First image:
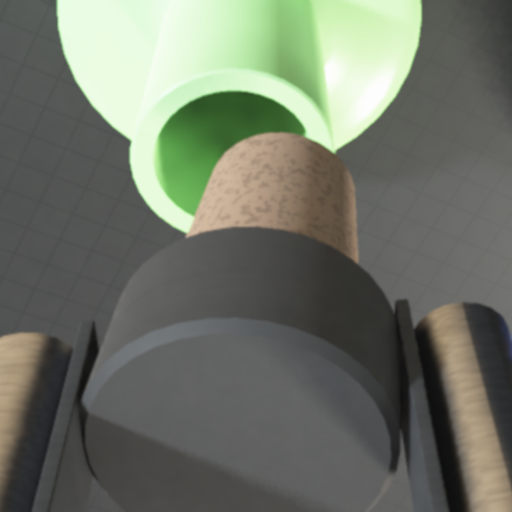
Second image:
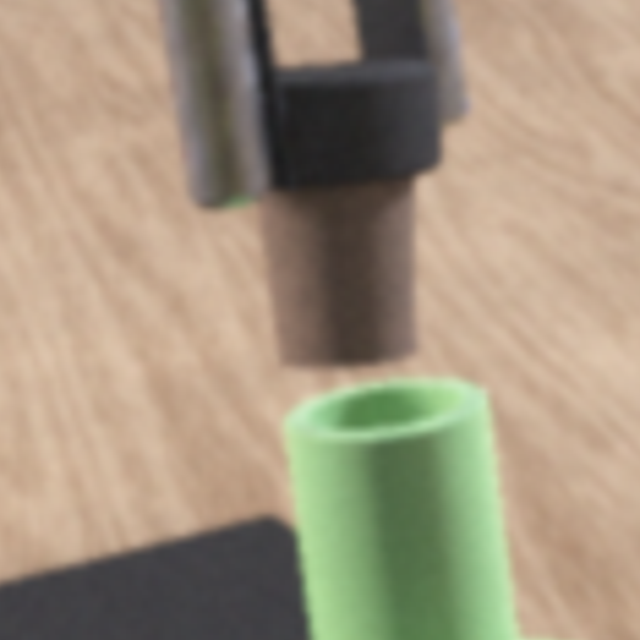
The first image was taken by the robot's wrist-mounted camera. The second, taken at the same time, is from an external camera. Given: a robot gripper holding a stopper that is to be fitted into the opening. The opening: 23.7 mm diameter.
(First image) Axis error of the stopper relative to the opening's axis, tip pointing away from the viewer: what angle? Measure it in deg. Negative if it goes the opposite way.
-1
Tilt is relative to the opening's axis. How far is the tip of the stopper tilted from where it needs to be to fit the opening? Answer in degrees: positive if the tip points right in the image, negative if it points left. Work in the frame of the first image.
+6°
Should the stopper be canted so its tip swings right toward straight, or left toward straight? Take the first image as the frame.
Left
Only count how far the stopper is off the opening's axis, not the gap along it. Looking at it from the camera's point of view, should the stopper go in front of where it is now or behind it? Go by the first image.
behind
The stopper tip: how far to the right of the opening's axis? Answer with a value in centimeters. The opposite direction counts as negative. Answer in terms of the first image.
0.70
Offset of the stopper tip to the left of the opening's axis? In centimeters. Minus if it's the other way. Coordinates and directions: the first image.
-0.70
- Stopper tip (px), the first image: (282, 194)
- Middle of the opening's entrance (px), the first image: (234, 160)
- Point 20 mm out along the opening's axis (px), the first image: (228, 244)
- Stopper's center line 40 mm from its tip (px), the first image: (241, 431)
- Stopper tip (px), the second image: (347, 357)
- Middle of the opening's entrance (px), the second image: (384, 407)
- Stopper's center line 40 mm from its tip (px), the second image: (328, 86)
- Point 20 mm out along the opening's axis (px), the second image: (367, 277)
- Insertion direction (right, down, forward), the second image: [0.12, 0.97, 0.19]
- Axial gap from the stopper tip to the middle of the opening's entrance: 0.98 cm
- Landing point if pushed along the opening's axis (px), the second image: (356, 421)
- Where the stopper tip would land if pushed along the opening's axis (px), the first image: (281, 156)
